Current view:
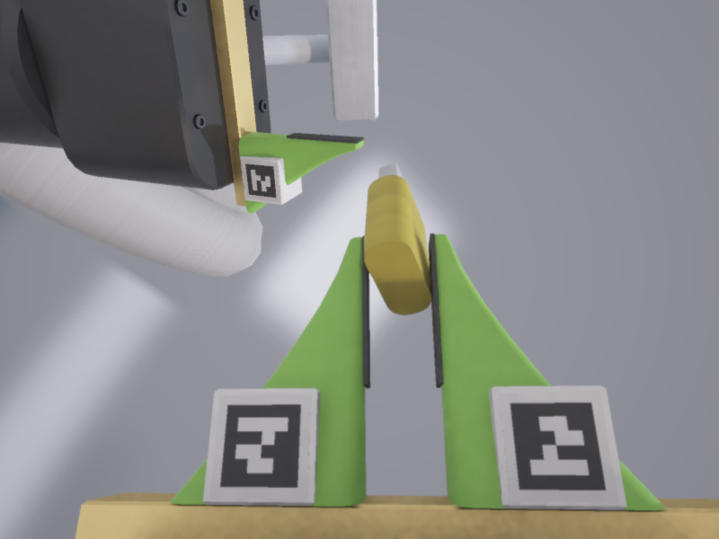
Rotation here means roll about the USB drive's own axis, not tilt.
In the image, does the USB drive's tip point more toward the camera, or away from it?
away
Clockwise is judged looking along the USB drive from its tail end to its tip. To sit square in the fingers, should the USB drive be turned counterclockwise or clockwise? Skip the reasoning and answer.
clockwise
